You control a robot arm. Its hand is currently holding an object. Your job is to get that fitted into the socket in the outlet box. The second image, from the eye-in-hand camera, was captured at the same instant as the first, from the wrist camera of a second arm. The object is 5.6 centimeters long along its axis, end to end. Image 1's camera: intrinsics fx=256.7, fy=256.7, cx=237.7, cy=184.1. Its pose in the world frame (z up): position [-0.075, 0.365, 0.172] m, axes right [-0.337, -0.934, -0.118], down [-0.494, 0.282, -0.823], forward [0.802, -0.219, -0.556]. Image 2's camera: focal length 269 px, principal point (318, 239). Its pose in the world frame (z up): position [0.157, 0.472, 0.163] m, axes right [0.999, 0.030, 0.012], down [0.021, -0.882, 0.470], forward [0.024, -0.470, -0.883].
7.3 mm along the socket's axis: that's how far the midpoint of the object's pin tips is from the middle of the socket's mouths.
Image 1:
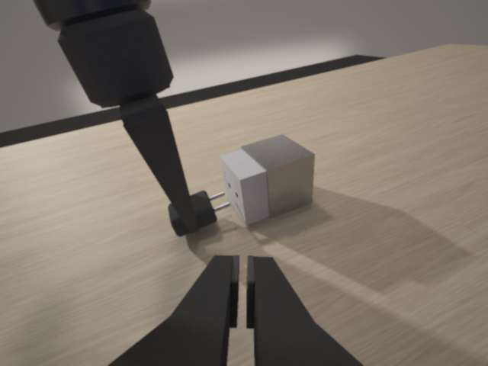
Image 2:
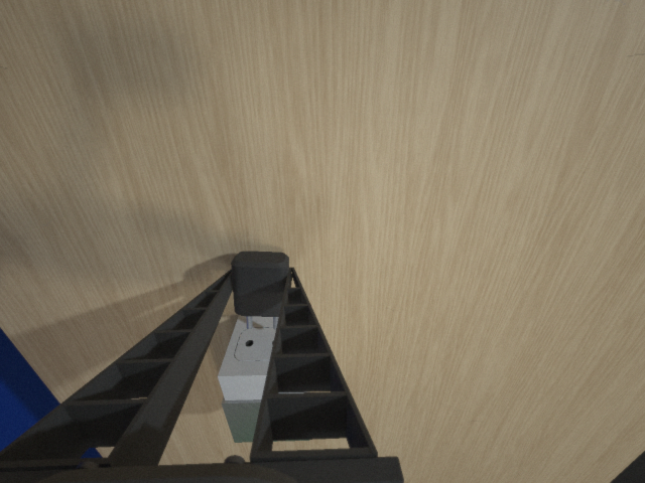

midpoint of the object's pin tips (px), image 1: (227, 198)
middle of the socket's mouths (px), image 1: (232, 190)
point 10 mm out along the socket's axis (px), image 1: (223, 193)
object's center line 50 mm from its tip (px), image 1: (178, 218)
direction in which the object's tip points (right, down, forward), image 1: [0.92, -0.37, 0.13]
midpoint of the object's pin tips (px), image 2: (262, 327)
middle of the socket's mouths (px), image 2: (262, 342)
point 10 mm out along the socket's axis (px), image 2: (260, 332)
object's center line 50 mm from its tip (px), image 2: (261, 265)
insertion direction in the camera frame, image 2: [0.03, 0.88, 0.47]
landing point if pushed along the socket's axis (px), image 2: (264, 335)
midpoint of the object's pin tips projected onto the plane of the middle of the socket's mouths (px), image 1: (233, 195)

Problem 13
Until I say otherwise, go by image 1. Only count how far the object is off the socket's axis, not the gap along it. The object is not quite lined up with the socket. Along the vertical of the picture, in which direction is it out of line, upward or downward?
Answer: Downward

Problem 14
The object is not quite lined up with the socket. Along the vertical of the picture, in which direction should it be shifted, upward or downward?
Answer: Upward

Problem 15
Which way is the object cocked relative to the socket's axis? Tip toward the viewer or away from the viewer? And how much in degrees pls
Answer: toward, 8.1 deg

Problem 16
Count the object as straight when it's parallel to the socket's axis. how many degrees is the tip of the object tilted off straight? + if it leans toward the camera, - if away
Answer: +8.1°

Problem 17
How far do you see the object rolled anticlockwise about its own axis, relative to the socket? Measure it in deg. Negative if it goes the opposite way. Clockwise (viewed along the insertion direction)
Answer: 0.5

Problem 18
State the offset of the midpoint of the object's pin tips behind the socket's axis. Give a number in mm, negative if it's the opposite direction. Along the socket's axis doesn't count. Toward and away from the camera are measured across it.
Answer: 4.1

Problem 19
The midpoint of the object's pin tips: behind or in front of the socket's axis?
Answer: behind

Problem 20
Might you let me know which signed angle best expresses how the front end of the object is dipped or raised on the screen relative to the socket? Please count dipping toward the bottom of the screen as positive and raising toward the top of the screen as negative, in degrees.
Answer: -3.2°

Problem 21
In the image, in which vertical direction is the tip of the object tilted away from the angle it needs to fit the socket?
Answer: Up
